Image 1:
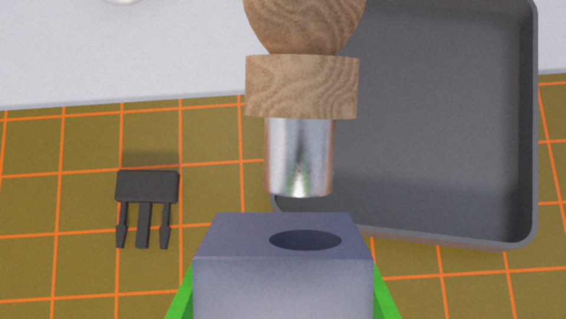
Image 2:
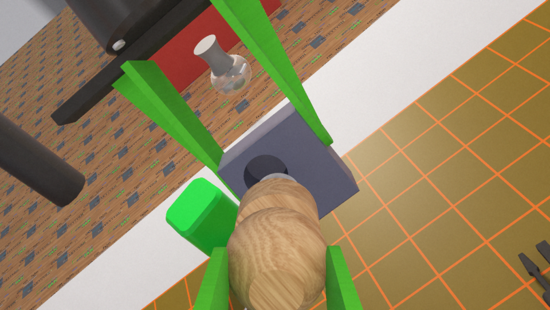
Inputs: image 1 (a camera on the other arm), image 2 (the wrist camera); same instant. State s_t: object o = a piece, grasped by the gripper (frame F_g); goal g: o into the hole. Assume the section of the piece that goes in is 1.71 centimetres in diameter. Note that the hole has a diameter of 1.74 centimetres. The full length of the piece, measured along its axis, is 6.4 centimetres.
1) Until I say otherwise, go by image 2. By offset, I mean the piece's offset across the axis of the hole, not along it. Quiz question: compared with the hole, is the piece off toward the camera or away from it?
Away from it
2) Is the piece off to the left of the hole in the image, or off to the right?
It's off to the right.
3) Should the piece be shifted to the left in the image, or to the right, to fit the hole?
It should be shifted to the left.
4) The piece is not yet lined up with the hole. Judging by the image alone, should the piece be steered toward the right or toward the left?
Toward the left
